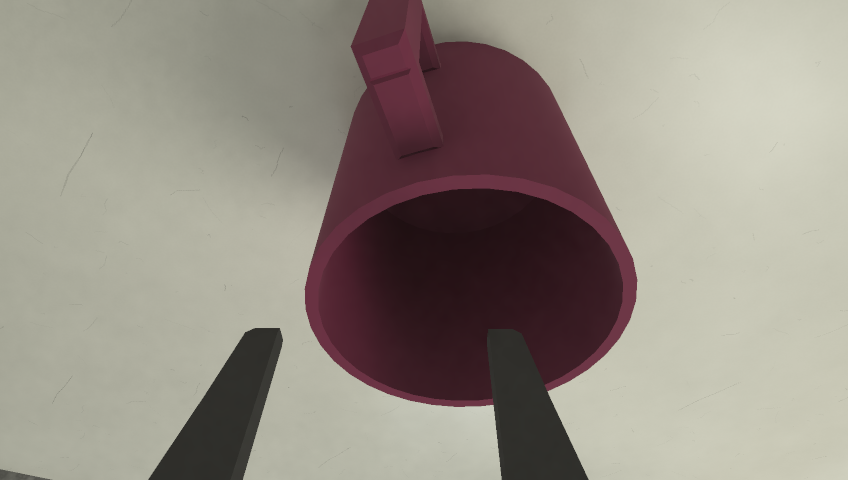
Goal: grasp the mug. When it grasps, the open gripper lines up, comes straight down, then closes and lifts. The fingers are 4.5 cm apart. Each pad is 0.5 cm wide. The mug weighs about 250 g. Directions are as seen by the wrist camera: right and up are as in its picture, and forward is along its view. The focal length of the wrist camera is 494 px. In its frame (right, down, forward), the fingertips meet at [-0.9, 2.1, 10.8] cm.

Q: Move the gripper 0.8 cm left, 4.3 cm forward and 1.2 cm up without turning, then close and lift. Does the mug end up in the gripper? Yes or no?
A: Yes

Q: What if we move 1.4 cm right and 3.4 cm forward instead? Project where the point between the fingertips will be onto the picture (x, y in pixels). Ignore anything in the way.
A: [443, 311]

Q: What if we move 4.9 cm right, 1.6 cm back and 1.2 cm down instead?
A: [641, 415]

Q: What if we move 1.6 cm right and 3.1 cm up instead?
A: [455, 190]

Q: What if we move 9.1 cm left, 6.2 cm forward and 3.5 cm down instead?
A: [134, 401]
